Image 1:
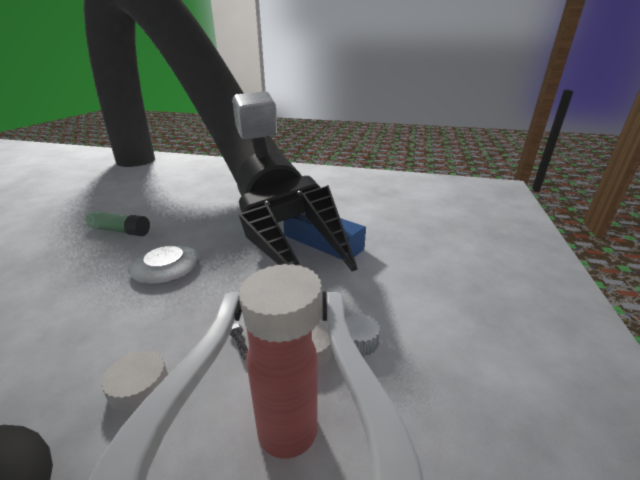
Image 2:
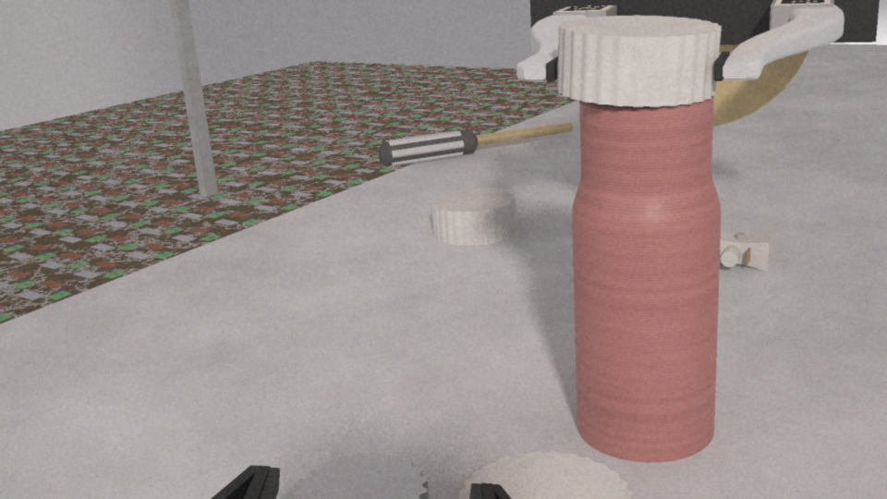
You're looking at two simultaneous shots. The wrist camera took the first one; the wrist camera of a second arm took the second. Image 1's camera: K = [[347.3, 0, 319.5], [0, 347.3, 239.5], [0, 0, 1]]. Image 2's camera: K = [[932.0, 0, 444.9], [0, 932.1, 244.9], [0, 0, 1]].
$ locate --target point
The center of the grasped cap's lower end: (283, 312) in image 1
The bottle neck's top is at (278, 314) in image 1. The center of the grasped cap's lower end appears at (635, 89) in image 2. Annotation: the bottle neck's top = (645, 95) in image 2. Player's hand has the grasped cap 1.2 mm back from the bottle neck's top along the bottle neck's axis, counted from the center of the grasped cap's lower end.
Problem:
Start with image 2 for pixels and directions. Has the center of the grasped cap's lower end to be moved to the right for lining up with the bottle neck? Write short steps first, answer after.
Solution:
Leading end at (635, 89), bottle neck at (645, 95)
Gap along the axis ≈ 1.2 mm
Pushed straight on, it lands at (635, 95)
Its miss has a component of 10.5 px to the left
Scale that way ≈ 4.46 px/mm
Offset = 10.5 / 4.46 = 2.4 mm
So: Yes
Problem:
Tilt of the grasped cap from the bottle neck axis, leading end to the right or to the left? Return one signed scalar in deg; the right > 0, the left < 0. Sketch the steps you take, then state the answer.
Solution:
Leading end at (635, 89)
10 mm back along its center line: (637, 45)
If it were straight, that would be at (635, 45)
The difference has a component of 2.6 px to the right
At about 4.53 px/mm, that's 2.6 / 4.53 = 0.6 mm
Its back end leans asin(0.6 / 10) = 3° that way, so its leading end points to the left
So: -3
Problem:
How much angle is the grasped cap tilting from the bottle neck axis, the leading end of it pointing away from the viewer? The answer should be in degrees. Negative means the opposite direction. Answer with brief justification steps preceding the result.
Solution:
Leading end at (635, 89)
10 mm back along its center line: (637, 45)
If it were straight, that would be at (635, 45)
The difference has a component of 0.1 px toward the viewer
At about 0.61 px/mm, that's 0.1 / 0.61 = 0.2 mm
Its back end leans asin(0.2 / 10) = 1° that way, so its leading end points away from the viewer
So: 1
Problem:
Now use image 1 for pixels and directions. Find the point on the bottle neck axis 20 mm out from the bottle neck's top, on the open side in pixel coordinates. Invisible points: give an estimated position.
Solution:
(275, 278)
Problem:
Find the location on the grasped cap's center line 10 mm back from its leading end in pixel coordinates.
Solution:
(281, 295)
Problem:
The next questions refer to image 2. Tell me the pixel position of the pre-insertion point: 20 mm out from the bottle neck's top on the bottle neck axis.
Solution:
(645, 5)
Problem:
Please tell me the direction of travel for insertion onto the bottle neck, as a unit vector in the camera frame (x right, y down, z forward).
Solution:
[0.07, 0.94, 0.33]
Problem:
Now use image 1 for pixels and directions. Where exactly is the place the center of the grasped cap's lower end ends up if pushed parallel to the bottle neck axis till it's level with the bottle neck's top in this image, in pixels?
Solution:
(284, 314)
